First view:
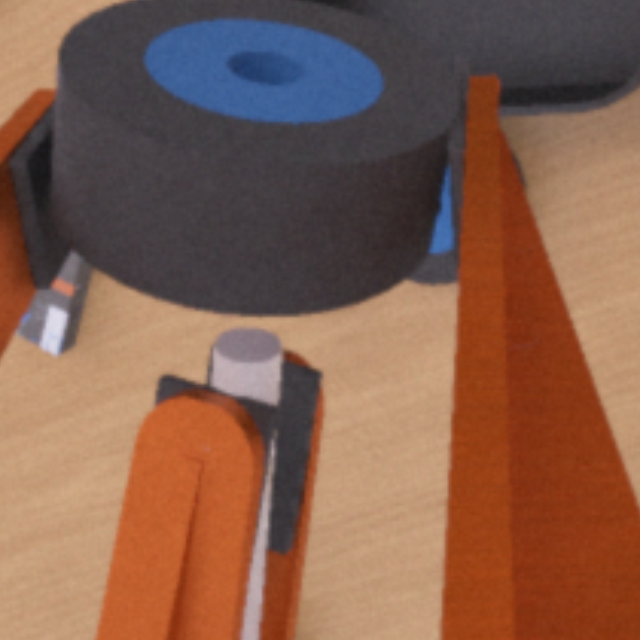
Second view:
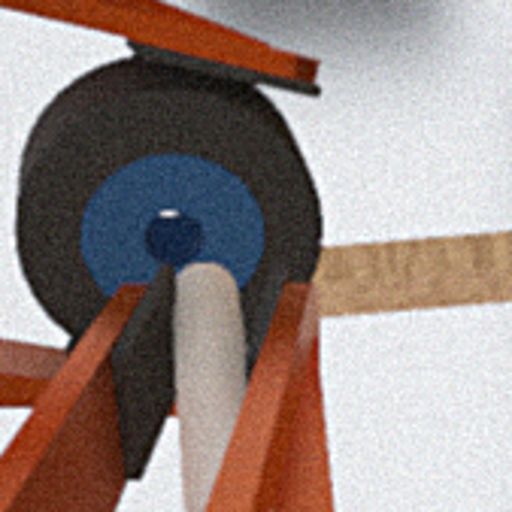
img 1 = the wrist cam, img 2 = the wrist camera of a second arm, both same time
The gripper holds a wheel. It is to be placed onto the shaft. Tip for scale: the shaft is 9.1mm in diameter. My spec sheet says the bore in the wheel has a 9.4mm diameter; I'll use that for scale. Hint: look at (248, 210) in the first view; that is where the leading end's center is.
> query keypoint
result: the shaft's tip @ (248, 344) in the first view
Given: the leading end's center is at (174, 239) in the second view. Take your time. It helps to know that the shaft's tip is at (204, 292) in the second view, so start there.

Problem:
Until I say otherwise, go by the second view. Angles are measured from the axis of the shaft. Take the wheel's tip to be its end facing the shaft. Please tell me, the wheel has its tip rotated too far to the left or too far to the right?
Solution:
Too far to the right.

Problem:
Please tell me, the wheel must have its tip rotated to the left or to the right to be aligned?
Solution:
To the left.

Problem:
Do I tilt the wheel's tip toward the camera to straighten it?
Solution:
Yes.

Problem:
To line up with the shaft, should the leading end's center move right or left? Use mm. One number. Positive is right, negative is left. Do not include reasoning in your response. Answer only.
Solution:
+3.7

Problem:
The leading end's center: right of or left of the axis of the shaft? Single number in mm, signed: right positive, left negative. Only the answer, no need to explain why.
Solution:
-3.7
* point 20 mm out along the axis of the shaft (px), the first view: (257, 214)
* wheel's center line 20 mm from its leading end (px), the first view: (266, 69)
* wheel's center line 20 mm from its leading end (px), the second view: (165, 190)
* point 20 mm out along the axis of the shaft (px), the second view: (199, 243)
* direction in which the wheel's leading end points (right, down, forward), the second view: [0.26, 0.47, -0.84]
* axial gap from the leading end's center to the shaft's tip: 22.2 mm
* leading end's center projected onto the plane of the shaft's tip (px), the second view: (177, 292)
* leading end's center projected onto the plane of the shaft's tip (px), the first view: (238, 358)

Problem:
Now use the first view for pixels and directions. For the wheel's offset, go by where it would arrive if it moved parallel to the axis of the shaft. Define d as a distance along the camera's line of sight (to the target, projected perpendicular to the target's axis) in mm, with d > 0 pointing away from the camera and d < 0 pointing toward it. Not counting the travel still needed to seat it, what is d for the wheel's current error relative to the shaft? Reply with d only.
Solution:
-3.5

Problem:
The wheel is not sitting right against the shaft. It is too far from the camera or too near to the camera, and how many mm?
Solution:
Too near to the camera, by 3.5 mm.
